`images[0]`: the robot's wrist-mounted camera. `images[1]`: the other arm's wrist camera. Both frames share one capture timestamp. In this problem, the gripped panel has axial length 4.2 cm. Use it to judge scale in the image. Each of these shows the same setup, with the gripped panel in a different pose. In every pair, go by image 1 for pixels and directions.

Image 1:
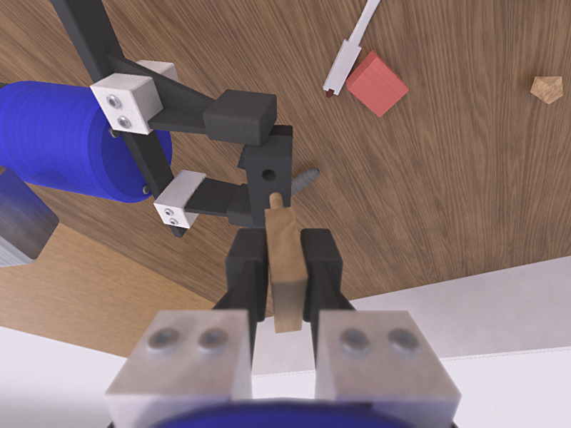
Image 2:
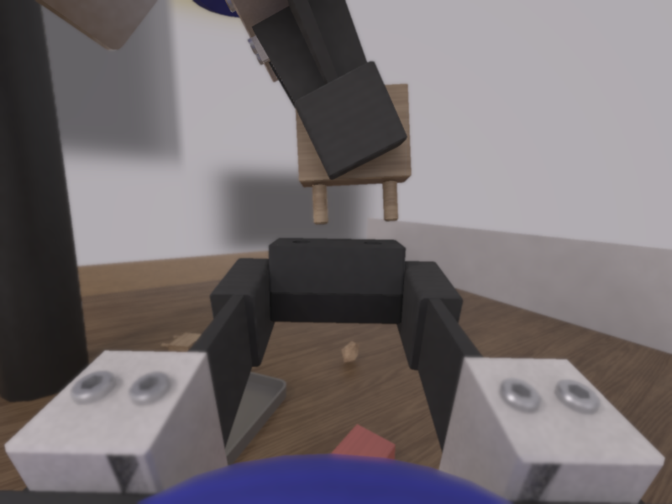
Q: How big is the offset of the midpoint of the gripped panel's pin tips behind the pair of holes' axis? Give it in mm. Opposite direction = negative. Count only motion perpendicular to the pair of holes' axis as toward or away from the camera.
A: +5.8
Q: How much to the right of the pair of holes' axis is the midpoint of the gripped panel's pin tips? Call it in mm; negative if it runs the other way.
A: +3.5
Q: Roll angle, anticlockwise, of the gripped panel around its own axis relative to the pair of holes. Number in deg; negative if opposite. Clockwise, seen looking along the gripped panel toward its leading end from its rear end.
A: 0.0
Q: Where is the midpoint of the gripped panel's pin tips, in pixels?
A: (276, 216)
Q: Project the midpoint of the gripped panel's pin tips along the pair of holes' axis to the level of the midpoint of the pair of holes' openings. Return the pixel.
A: (277, 206)
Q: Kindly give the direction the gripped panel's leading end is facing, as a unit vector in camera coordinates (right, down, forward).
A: [-0.12, -0.69, 0.71]
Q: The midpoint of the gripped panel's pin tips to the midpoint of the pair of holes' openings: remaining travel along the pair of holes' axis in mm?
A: 6.2 mm

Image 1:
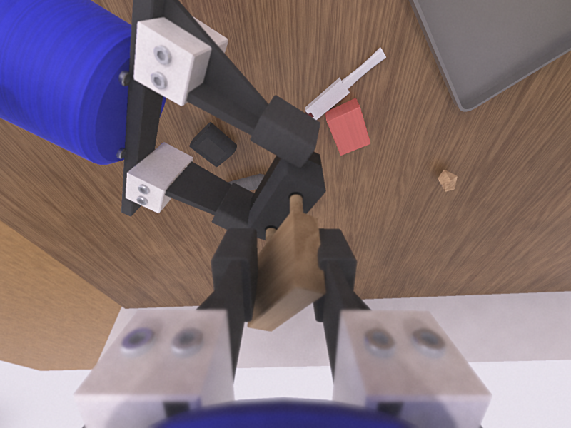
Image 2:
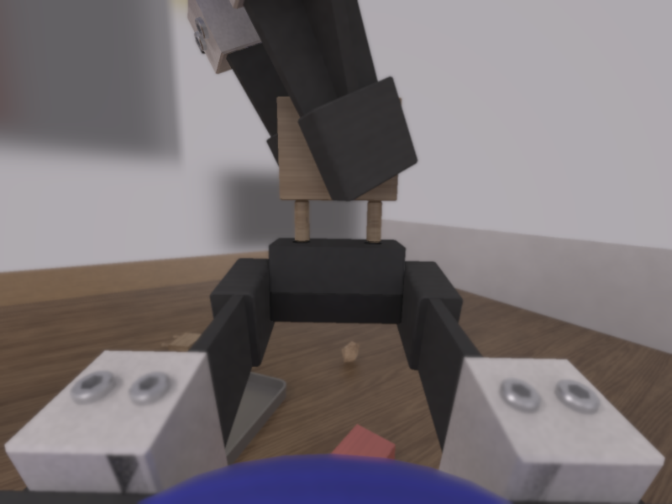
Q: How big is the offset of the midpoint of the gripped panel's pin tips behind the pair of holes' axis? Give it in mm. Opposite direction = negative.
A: +0.3
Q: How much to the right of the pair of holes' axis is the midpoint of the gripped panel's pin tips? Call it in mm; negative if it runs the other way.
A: +0.1
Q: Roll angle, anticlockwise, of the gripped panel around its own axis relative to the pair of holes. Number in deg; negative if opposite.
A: 0.0
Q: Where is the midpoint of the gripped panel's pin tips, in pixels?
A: (282, 215)
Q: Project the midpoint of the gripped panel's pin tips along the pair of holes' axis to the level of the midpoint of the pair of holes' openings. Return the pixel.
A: (282, 214)
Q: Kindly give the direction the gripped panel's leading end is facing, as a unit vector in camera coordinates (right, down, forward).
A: [0.00, -0.73, 0.68]
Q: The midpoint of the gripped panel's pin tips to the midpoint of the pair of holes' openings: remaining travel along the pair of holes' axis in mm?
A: 0.3 mm

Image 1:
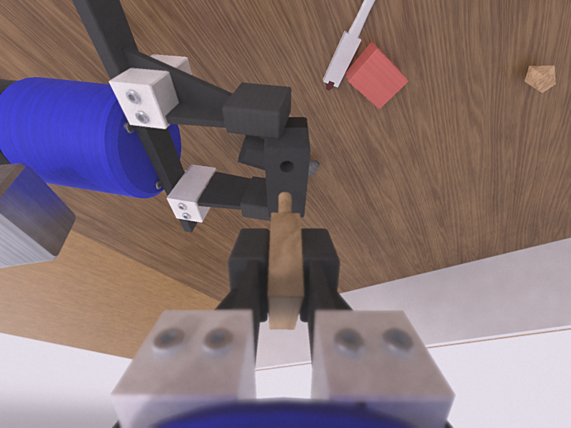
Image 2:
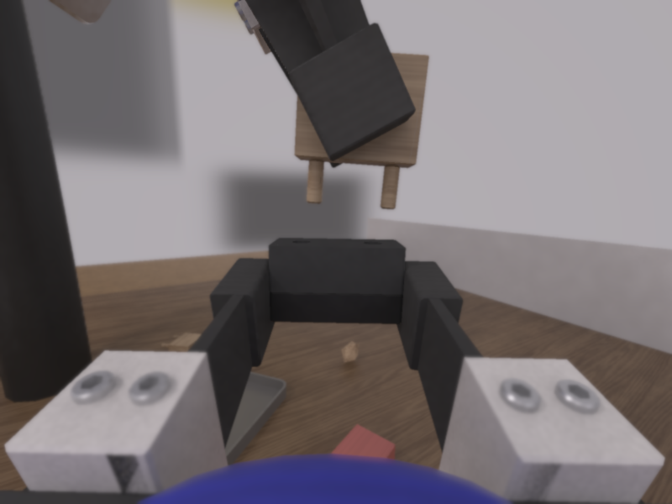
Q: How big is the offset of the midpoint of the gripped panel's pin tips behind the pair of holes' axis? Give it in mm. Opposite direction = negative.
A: +4.0
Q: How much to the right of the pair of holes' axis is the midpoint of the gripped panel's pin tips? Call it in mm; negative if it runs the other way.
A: -1.2
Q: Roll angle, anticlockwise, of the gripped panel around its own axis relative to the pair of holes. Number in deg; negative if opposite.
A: -1.9
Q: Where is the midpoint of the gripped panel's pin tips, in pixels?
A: (284, 213)
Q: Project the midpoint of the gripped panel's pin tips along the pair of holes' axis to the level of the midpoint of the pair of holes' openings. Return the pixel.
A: (284, 194)
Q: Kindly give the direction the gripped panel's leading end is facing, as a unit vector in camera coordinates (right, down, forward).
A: [0.00, -0.79, 0.61]
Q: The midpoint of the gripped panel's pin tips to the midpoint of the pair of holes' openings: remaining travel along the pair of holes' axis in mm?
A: 11.7 mm
